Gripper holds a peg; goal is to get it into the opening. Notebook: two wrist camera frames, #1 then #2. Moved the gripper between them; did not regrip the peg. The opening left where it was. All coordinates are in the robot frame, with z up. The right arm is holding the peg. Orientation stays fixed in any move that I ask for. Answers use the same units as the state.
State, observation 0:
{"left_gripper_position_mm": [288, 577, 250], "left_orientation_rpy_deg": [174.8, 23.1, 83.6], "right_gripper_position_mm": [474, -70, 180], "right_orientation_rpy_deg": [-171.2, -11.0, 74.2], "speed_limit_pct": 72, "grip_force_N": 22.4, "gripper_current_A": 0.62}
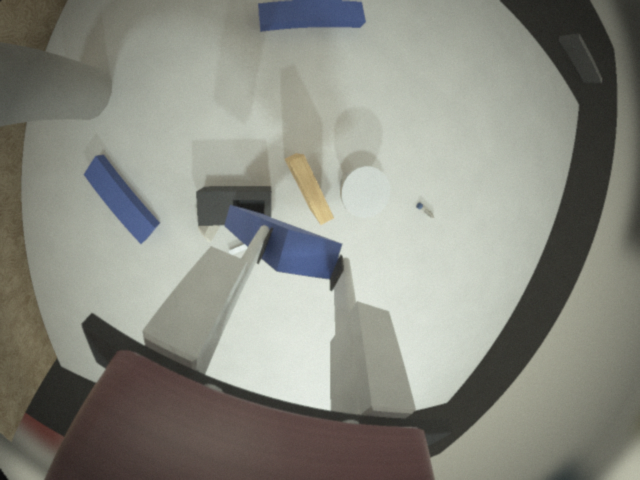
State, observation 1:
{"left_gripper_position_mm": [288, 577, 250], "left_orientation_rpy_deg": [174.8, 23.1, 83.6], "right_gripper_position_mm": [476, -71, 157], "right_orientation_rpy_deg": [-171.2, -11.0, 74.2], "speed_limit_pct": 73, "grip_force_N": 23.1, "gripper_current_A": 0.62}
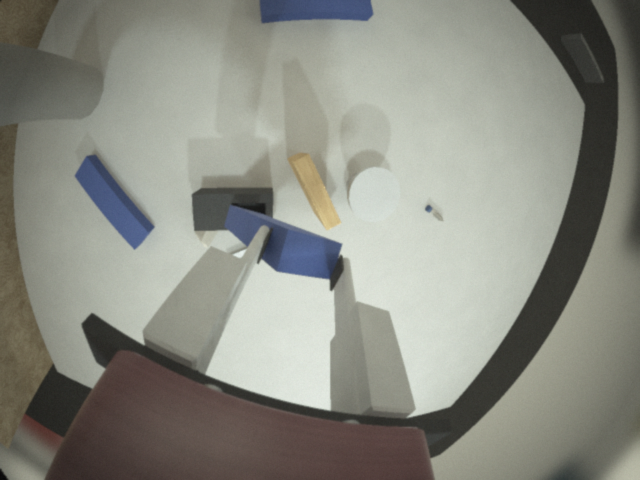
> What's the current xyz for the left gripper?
[288, 577, 250]

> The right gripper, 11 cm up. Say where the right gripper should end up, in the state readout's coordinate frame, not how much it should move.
[476, -71, 267]

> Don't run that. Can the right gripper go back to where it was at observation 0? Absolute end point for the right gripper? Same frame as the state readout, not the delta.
[474, -70, 180]

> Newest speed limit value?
73%
